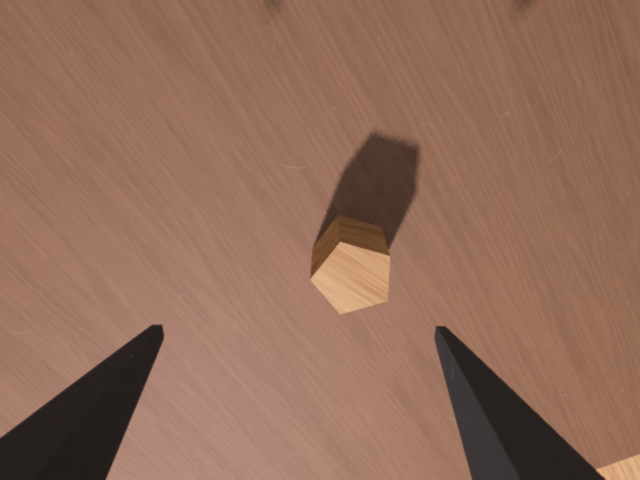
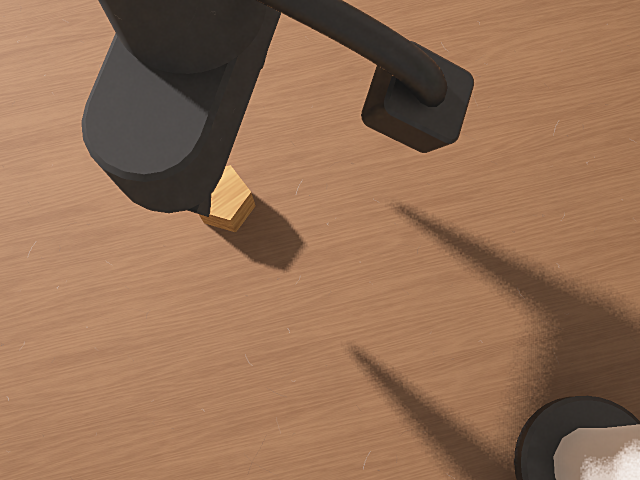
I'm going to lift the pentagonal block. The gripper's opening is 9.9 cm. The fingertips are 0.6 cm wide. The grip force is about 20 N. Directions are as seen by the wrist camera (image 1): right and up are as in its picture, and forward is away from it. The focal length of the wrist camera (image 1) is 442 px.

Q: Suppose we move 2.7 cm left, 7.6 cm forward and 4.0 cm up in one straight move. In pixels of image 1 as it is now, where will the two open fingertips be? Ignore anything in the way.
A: (163, 227) and (348, 227)

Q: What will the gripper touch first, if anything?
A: The pentagonal block

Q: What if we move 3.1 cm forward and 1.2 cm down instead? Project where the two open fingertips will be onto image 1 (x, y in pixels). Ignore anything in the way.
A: (188, 343) and (416, 345)

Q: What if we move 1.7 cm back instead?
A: (144, 340) and (448, 342)

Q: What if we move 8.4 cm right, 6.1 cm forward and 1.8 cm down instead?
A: (373, 341) and (572, 342)

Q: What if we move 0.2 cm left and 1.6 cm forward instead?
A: (172, 321) and (419, 323)
